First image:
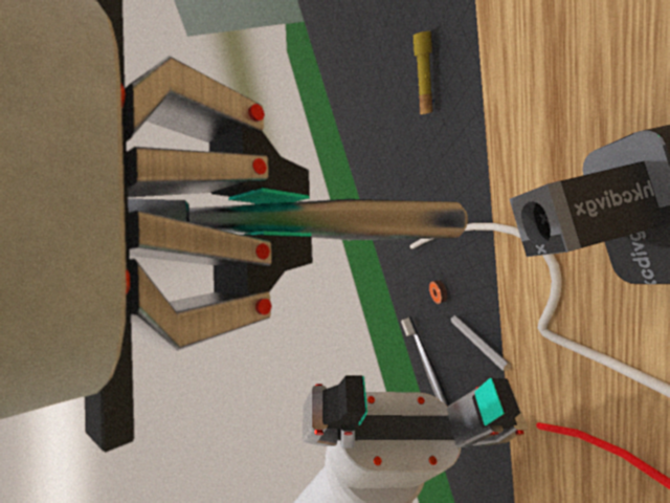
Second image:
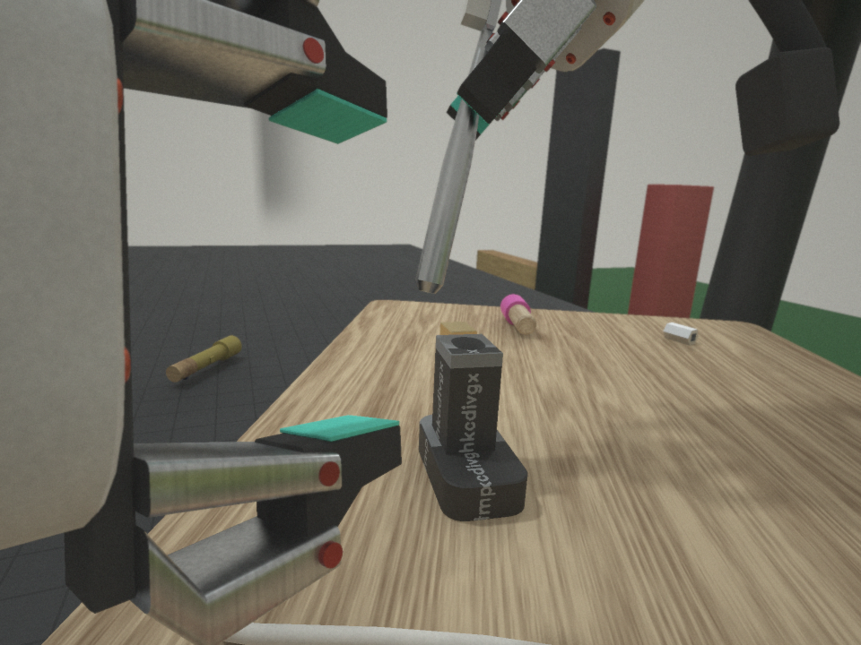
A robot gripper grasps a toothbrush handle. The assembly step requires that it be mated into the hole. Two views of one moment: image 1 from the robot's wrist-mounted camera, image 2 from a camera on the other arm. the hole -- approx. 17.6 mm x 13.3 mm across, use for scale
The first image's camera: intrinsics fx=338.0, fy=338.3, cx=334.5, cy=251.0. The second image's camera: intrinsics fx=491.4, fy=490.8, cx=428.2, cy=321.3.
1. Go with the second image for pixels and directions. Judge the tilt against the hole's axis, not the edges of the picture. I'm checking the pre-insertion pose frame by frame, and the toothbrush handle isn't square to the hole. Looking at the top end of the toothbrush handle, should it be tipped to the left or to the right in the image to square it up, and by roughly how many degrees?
To the left, about 10.3°
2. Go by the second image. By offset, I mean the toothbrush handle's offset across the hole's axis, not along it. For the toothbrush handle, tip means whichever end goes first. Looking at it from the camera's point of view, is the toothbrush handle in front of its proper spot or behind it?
behind
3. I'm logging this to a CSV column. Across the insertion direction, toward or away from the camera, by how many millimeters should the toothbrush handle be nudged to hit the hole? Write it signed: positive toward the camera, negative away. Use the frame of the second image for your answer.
5
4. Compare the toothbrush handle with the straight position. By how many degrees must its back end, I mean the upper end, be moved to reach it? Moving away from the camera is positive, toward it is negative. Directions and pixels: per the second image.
-13.7°
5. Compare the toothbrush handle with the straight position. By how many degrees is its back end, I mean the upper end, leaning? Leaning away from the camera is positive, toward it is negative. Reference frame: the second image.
+13.7°
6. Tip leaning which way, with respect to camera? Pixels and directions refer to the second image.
Toward the camera.
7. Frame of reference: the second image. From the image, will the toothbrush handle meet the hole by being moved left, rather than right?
No
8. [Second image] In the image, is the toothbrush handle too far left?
Yes
